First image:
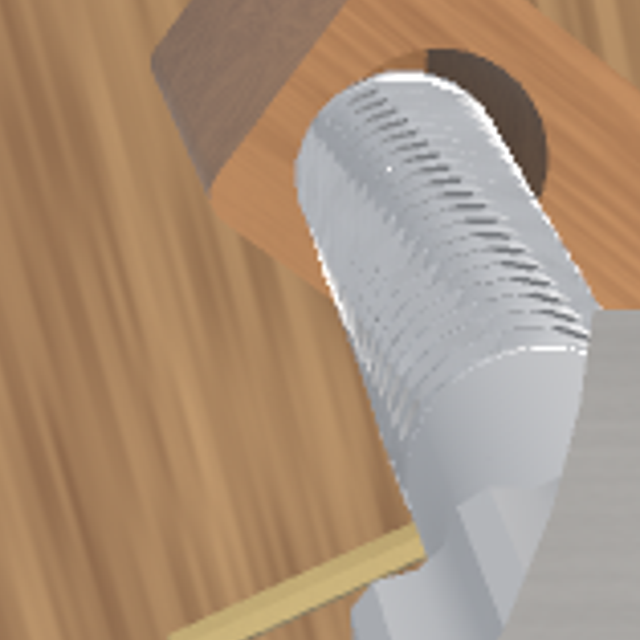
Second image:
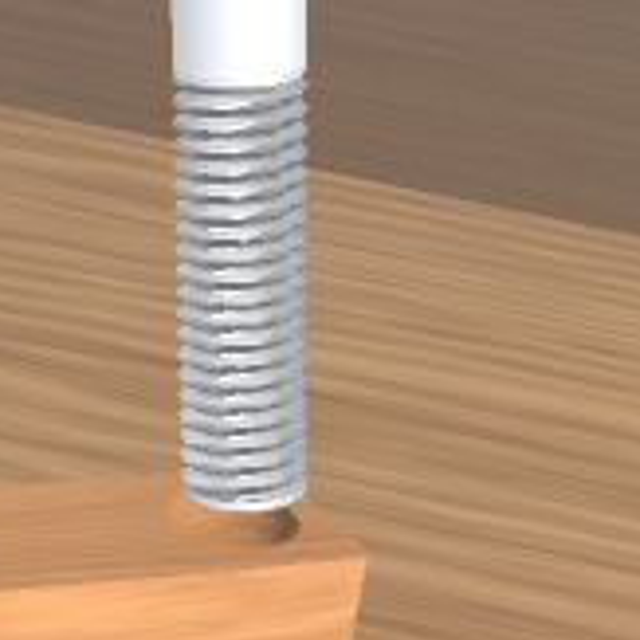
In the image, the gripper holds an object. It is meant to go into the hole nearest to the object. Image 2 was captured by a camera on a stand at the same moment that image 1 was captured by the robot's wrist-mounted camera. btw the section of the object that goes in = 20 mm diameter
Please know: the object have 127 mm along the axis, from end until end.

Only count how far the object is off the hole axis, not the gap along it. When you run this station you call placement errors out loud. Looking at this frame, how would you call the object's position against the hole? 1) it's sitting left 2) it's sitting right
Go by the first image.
1
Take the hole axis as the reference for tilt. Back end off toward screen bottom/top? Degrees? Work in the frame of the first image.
Toward screen bottom, 10°
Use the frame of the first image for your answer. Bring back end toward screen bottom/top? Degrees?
Toward screen top, 10°
